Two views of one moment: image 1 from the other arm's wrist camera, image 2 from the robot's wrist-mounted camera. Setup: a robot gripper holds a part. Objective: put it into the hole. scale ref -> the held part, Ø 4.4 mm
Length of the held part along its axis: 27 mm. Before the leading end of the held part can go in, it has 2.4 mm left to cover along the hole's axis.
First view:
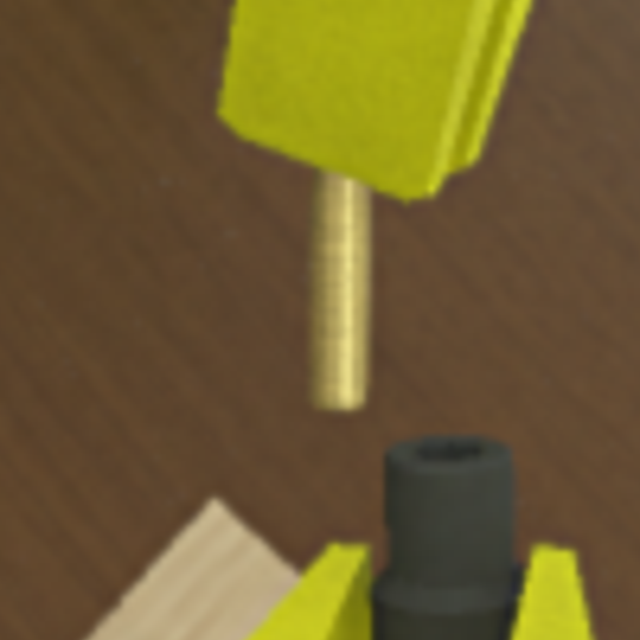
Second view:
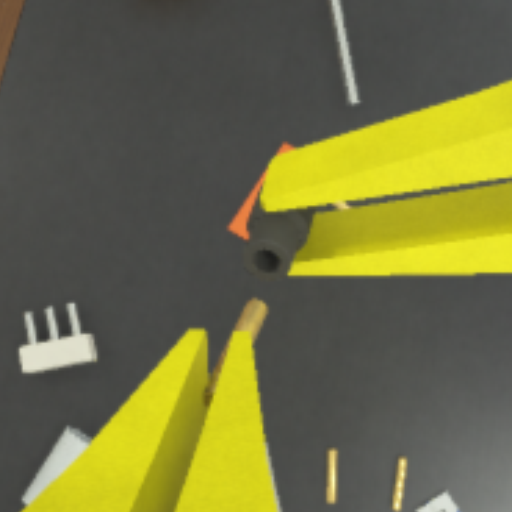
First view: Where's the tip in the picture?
x=338, y=405
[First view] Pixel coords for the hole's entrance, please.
x=447, y=450
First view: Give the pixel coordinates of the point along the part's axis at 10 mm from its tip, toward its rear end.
x=339, y=276
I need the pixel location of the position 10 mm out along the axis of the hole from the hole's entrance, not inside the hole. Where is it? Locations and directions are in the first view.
x=443, y=320
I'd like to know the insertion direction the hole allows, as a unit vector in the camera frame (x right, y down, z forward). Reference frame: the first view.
[0.01, 0.99, 0.11]
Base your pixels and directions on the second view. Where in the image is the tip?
x=257, y=307
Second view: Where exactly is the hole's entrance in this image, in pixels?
x=266, y=261
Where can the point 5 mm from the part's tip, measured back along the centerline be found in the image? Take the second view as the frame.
x=249, y=323
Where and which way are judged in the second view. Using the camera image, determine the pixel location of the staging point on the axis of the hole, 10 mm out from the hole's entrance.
x=255, y=294
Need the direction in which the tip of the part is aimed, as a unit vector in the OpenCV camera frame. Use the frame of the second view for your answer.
[0.25, -0.47, 0.85]
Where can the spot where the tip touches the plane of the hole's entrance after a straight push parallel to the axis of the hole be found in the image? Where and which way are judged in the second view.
x=260, y=299
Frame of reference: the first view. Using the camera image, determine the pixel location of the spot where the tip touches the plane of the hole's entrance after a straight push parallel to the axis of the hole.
x=339, y=435
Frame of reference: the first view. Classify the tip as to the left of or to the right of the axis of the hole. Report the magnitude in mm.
8 mm left
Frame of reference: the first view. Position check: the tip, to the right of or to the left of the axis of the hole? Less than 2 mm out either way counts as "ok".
left
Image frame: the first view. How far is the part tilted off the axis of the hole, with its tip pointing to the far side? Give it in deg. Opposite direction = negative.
-4
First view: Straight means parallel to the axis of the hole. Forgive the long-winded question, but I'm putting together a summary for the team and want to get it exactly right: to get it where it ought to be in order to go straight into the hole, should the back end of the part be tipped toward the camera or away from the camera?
Toward
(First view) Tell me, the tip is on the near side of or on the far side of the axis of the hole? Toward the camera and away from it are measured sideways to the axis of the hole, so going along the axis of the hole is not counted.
far side
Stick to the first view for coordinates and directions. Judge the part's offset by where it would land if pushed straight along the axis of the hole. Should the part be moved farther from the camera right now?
No
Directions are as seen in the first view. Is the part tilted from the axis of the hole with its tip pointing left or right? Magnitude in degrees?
3° left
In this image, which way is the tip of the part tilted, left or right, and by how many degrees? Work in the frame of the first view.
Left, 3 degrees
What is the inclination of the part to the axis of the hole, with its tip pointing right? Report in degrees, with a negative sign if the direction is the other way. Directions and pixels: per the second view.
+5
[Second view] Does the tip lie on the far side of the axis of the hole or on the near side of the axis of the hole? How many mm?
10 mm to the far side
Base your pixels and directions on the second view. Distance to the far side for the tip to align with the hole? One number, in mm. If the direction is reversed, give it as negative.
-10
